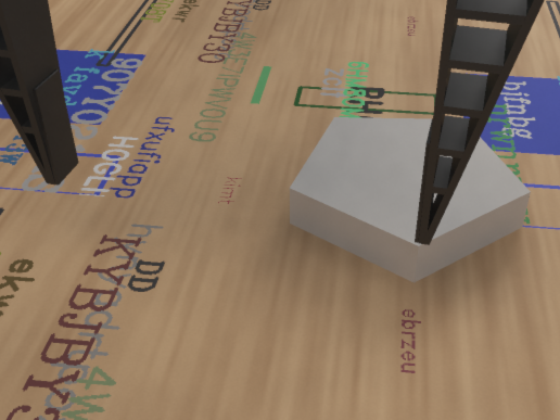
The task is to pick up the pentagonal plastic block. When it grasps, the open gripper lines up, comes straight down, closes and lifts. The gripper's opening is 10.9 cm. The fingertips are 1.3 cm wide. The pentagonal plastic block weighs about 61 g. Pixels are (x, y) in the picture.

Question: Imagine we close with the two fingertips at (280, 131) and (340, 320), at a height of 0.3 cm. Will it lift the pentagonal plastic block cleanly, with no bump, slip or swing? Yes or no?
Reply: No
